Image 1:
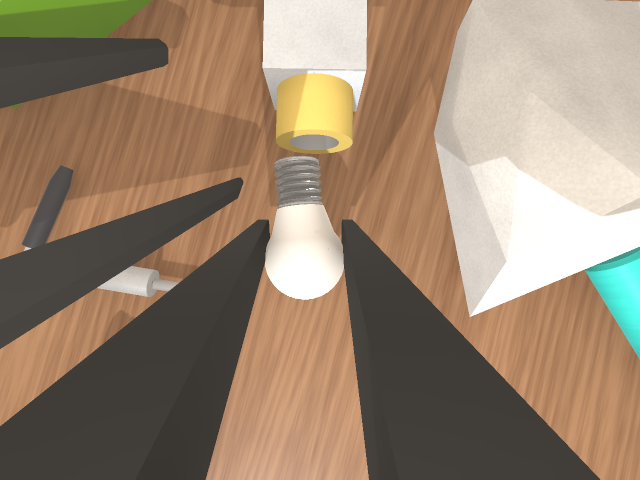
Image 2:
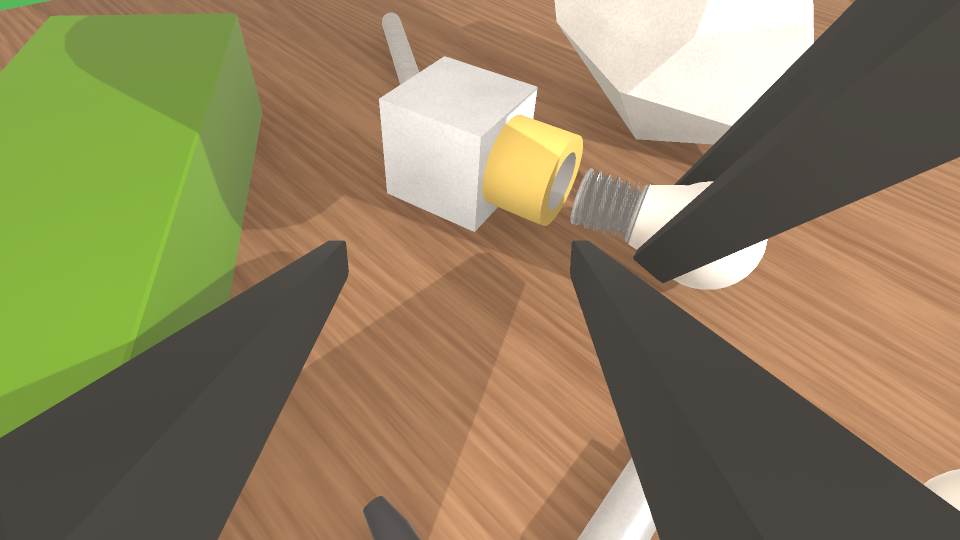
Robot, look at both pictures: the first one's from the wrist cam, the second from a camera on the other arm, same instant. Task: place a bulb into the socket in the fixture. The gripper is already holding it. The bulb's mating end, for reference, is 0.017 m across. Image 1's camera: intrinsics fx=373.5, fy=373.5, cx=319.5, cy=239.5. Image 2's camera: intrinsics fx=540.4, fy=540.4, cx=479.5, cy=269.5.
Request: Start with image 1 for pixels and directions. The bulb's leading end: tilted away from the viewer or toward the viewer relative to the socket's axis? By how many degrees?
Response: 0°
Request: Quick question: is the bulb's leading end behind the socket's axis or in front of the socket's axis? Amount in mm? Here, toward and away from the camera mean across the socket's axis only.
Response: 2 mm in front
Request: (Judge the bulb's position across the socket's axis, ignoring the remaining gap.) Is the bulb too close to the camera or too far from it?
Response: Too close
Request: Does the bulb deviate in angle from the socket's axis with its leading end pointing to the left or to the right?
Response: Left
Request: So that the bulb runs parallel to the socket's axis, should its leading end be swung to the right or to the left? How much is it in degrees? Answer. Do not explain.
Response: 6° right
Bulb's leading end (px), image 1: x=296, y=162
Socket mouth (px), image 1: x=314, y=142
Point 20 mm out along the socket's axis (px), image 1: x=313, y=196
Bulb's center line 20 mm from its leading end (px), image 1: x=301, y=216
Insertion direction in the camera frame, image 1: [0.01, -1.00, 0.06]
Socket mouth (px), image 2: x=562, y=181
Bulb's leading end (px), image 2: x=580, y=196
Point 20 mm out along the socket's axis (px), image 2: x=625, y=206
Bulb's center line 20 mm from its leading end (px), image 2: x=650, y=218
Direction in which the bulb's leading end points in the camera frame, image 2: [-0.91, -0.34, 0.26]
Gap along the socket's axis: 8 mm
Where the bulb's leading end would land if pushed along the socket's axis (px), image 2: x=554, y=186
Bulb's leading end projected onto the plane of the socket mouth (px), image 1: x=296, y=140
